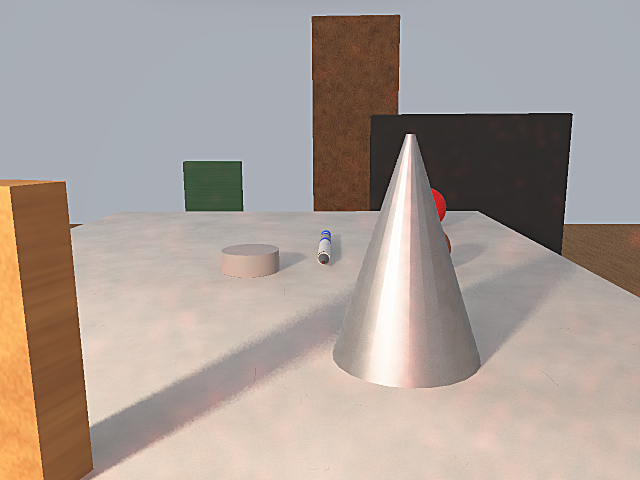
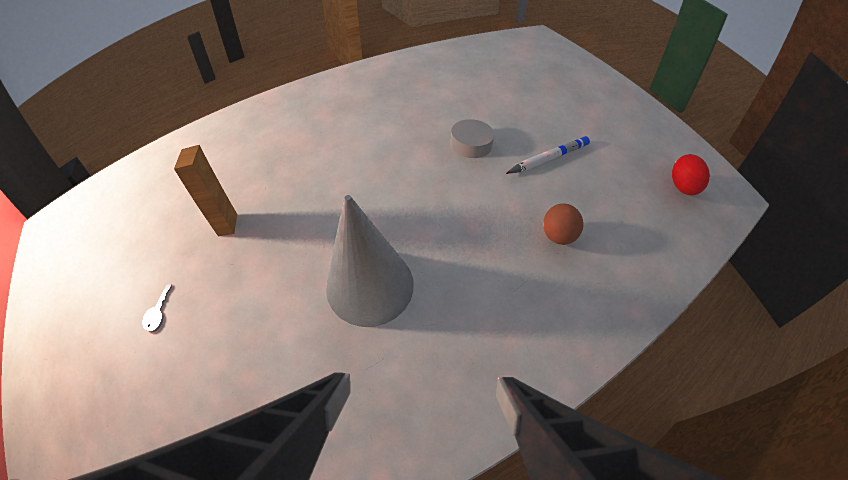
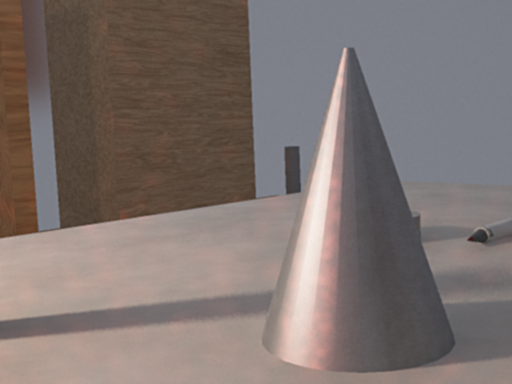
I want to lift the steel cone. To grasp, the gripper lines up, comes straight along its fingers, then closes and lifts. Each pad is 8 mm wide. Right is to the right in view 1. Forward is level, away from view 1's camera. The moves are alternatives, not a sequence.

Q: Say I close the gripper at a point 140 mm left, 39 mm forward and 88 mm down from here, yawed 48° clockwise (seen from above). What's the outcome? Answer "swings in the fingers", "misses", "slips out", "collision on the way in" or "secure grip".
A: slips out

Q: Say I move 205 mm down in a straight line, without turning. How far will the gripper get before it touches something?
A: About 180 mm

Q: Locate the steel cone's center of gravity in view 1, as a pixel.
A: [406, 299]
